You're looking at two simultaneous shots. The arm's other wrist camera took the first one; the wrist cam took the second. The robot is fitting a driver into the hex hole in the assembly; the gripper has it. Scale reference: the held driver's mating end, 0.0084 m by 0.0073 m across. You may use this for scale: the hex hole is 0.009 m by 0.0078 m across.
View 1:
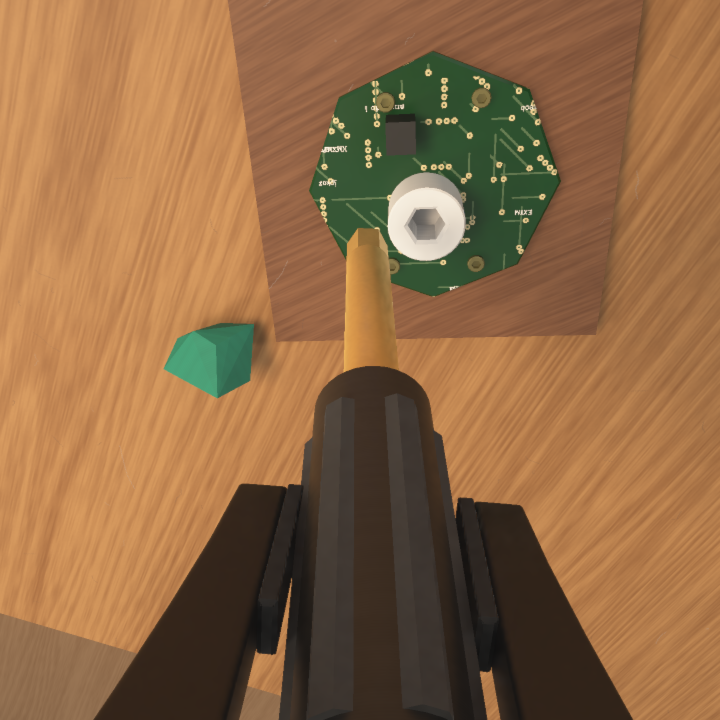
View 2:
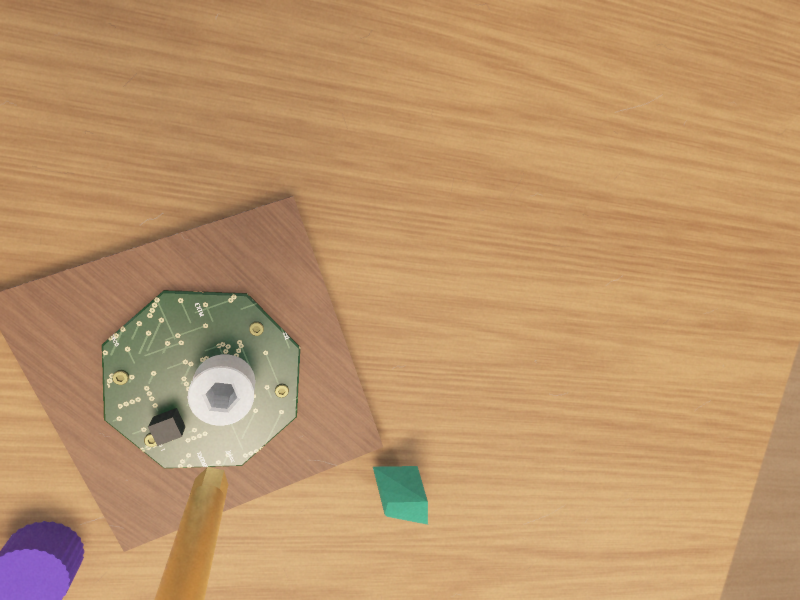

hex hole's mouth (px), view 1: (426, 225)
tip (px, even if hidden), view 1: (367, 243)
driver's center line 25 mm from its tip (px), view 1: (369, 300)
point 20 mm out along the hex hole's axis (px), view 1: (428, 262)
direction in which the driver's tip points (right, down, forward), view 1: [0.00, -0.54, 0.84]
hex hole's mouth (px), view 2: (221, 396)
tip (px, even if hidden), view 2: (212, 480)
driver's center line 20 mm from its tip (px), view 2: (200, 525)
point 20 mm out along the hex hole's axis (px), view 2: (213, 427)
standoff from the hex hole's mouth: 21.7 mm
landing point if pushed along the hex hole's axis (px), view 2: (220, 440)
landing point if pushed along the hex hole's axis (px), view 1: (371, 206)
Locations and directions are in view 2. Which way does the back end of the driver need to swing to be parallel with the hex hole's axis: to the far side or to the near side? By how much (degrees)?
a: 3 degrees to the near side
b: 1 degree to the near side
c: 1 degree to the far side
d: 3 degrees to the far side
d
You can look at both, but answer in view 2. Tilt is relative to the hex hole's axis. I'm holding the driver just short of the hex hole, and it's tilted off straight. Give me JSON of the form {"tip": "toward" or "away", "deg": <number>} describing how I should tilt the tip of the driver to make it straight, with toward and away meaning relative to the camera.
{"tip": "toward", "deg": 3}
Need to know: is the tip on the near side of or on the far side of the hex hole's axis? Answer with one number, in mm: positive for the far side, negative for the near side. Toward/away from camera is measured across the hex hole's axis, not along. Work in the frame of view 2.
13.8
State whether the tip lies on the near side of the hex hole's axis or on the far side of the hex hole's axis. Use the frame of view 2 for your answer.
far side
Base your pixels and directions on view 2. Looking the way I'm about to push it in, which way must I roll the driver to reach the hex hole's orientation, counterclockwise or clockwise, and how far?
Counterclockwise, 6°.
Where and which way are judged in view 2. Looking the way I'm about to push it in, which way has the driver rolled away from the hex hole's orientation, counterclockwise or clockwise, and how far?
Clockwise, 6°.
